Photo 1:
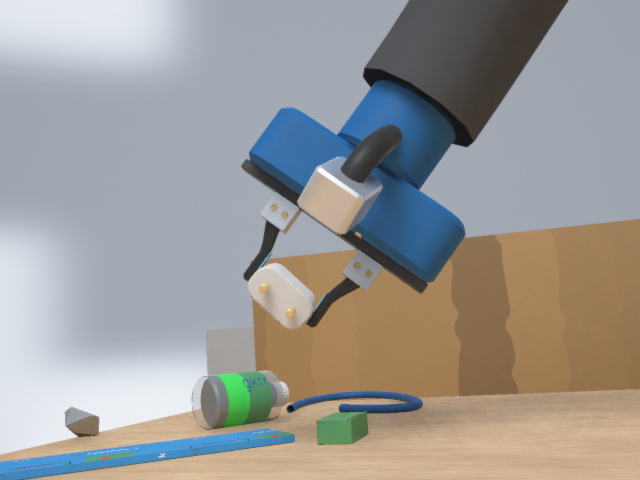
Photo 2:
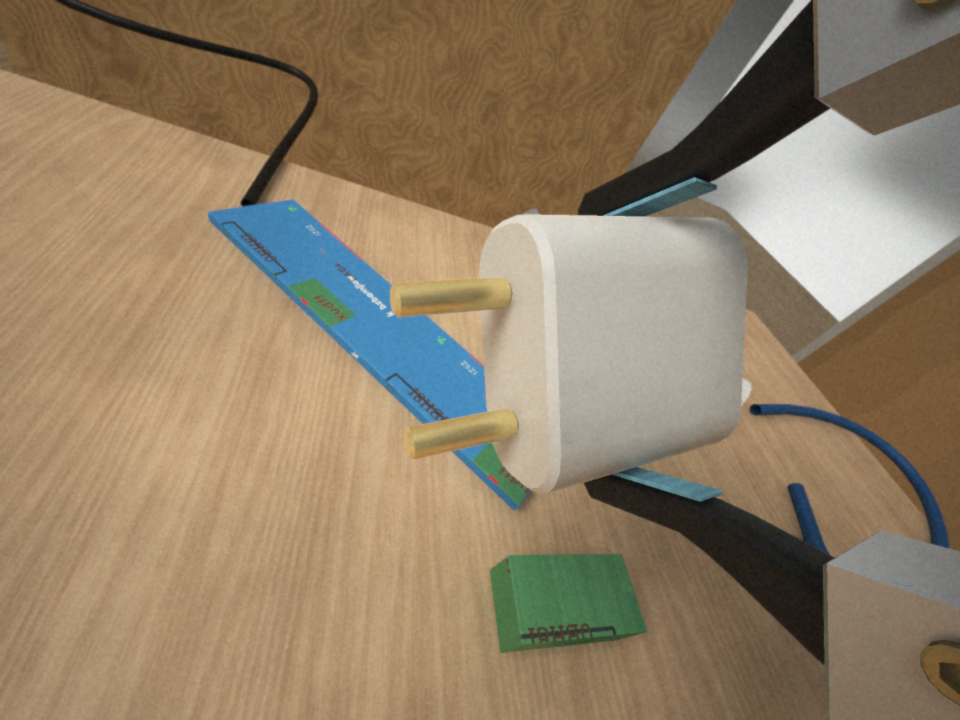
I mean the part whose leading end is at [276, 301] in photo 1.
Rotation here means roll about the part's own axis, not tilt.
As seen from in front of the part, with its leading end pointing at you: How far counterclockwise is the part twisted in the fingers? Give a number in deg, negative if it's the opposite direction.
-7.7
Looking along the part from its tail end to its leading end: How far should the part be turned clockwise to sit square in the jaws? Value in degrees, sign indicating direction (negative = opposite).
7.7
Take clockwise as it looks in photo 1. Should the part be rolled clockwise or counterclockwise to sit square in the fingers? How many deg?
Counterclockwise, 7.7 degrees
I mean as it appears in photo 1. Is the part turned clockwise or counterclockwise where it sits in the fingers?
Clockwise
